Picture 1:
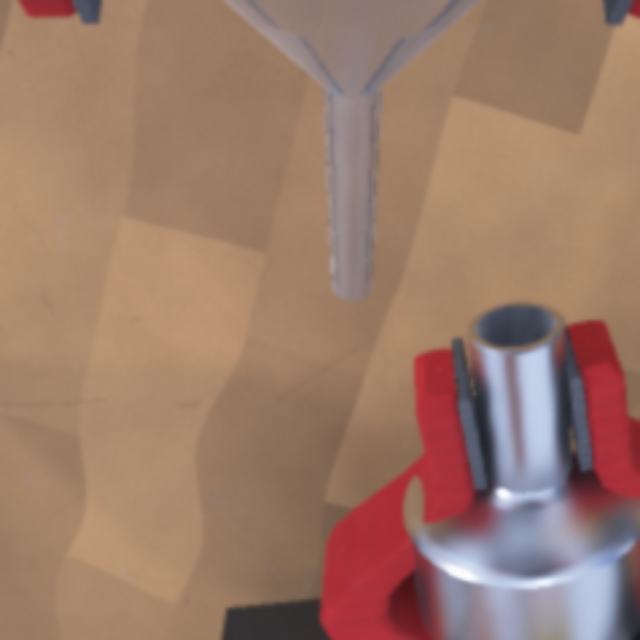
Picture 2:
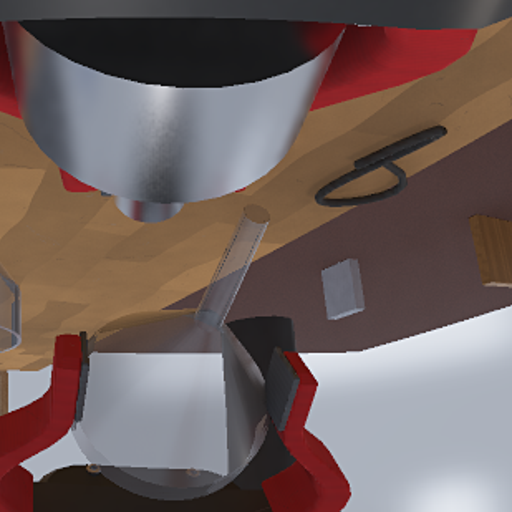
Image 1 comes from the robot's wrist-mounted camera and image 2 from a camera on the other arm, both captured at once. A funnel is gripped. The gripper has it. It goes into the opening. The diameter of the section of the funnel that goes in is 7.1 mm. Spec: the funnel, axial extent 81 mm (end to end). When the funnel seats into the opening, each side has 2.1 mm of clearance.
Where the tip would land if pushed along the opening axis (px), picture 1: [362, 342]
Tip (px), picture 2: [257, 213]

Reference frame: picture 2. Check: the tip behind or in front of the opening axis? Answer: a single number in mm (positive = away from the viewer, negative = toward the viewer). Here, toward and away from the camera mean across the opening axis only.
6.9

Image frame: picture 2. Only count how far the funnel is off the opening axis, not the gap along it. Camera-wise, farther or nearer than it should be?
Farther

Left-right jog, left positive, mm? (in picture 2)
21.2 mm

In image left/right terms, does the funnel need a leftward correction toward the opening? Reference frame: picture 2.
Yes
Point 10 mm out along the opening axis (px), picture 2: [146, 214]
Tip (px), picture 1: [352, 285]
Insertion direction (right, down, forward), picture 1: [0.15, 0.93, 0.34]
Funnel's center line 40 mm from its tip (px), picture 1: [352, 52]
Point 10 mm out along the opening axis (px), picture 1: [509, 265]
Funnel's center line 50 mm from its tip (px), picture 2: [193, 351]

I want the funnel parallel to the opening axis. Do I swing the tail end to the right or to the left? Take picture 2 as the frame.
Right

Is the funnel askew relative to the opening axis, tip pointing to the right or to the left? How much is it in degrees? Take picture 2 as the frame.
Right, 3°
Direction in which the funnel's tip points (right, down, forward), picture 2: [0.21, -0.69, -0.69]
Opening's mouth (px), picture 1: [515, 325]
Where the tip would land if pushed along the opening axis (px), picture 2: [267, 190]
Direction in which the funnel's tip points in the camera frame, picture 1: [0.00, 0.77, 0.63]
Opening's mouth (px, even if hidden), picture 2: [149, 189]
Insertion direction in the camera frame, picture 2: [0.06, -0.43, -0.90]
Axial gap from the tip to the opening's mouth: 9.6 mm

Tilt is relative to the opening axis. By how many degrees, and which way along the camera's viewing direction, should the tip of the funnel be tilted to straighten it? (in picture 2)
21° toward the camera

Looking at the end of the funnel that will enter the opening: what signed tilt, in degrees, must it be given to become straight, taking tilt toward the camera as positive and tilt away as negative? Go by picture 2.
21°

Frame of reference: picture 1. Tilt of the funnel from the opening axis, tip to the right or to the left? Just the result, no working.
Left
